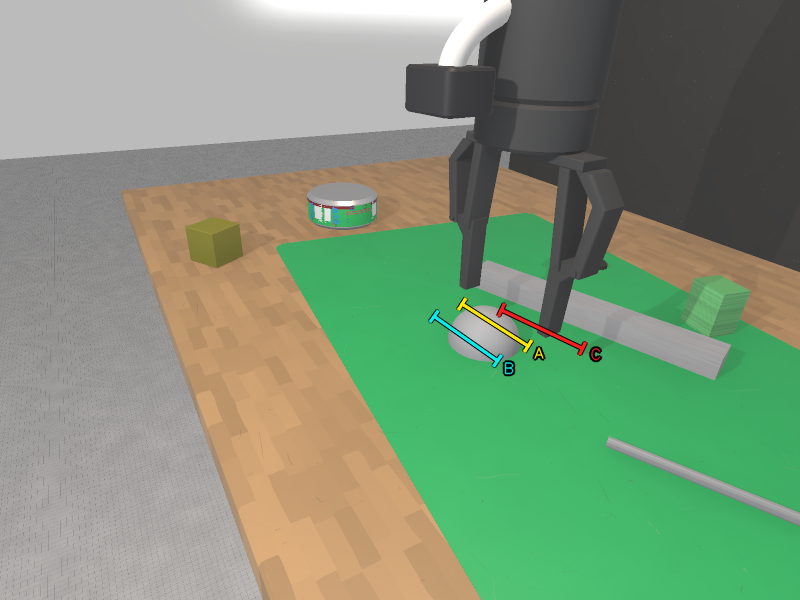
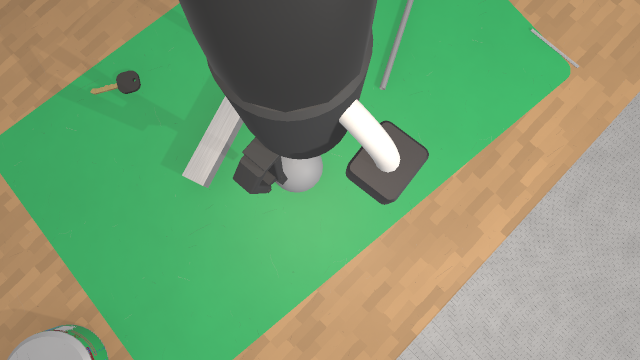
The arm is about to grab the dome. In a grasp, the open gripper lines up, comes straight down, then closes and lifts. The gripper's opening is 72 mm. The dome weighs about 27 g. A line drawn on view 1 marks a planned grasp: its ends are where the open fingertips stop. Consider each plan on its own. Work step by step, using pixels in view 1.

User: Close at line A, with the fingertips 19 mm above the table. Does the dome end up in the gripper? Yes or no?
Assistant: Open fingertips: [462, 304] and [528, 346]
Way in: clear.
The fingers overlap it by 9 mm from their tips.
They meet a corner or a slope.
That's too steep for friction to hold.
Answer: No

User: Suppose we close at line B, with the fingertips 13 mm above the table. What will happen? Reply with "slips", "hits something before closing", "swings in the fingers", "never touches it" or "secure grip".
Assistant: Open fingertips: [434, 316] and [497, 360]
Way in: clear.
The fingers overlap it by 10 mm from their tips.
They meet a corner or a slope.
That's too steep for friction to hold.
Answer: slips
